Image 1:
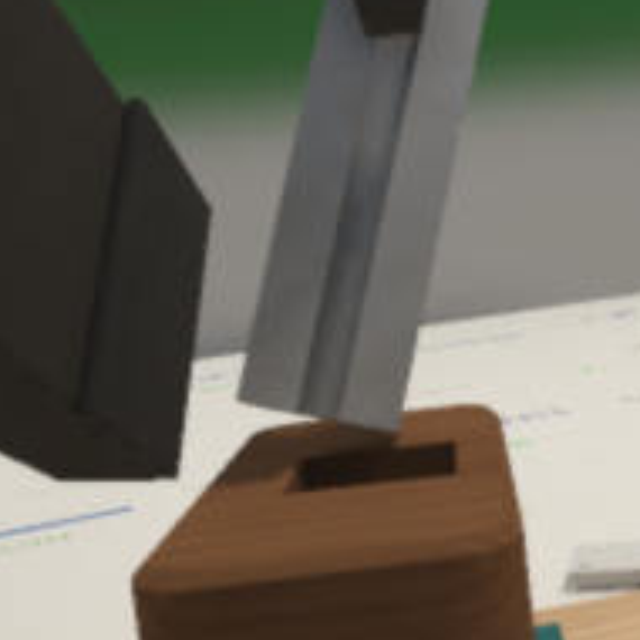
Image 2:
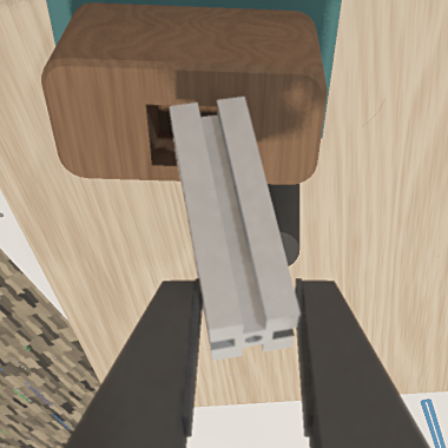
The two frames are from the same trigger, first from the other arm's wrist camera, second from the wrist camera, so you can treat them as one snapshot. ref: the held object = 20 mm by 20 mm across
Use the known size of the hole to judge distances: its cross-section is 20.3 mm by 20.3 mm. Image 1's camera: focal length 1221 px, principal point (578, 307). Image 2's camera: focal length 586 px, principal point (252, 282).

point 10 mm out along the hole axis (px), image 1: (366, 387)
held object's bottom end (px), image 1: (322, 418)
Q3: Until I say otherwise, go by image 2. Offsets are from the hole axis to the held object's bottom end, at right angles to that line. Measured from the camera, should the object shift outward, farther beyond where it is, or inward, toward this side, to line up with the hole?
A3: Outward
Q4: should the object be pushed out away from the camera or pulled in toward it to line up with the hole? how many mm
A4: pushed out away from the camera, 8 mm
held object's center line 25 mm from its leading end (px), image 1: (362, 233)
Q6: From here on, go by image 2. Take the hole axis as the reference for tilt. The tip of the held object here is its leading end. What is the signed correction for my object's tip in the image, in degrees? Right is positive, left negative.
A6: 14°
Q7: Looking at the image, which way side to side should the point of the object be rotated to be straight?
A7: Right
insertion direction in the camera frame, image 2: [0.00, -0.71, 0.70]
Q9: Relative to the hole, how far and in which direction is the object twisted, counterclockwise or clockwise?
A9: It's twisted 2° counterclockwise.
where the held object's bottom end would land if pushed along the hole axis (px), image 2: (209, 117)
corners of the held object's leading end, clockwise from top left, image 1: (235, 401), (398, 431), (398, 434), (254, 406)
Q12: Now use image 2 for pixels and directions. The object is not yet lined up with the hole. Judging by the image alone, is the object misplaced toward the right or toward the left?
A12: Toward the right
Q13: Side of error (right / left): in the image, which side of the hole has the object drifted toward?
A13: Right
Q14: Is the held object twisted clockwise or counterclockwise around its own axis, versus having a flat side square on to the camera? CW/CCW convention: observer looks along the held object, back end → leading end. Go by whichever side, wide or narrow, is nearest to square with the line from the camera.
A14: clockwise
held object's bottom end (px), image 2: (208, 127)
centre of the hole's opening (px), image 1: (375, 465)
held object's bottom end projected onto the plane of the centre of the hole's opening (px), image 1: (327, 459)
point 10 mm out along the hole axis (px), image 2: (180, 156)
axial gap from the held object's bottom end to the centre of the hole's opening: 5 mm
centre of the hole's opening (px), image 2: (183, 137)
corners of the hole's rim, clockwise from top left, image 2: (145, 104), (218, 106), (218, 167), (151, 165)
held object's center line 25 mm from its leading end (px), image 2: (224, 200)
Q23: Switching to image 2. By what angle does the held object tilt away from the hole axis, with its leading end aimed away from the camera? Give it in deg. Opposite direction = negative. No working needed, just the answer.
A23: -16
